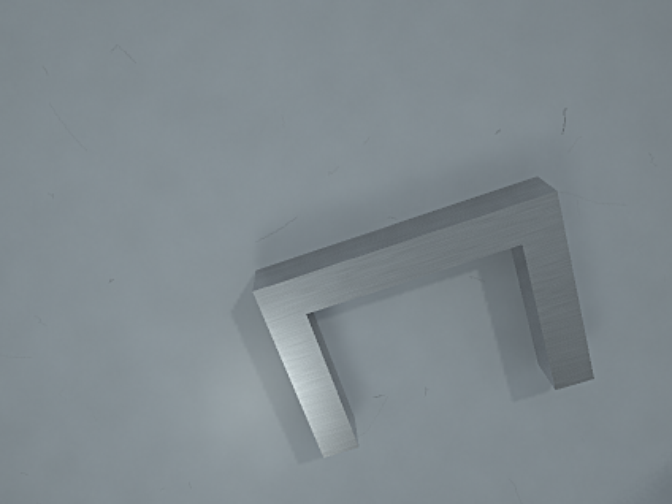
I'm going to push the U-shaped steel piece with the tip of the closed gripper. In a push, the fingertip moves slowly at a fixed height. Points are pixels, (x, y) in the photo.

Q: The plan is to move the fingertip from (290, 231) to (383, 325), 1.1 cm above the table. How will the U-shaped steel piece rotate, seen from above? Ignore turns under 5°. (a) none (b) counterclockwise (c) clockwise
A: b
